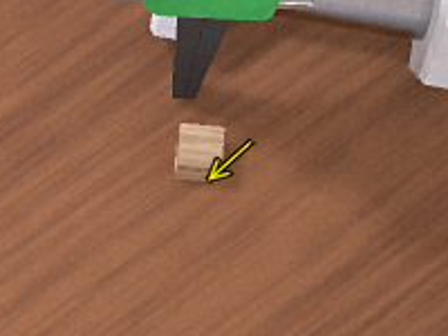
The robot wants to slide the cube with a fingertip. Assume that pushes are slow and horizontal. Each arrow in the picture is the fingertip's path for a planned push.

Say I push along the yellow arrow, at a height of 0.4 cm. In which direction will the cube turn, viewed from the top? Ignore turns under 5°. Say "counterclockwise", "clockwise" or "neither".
clockwise
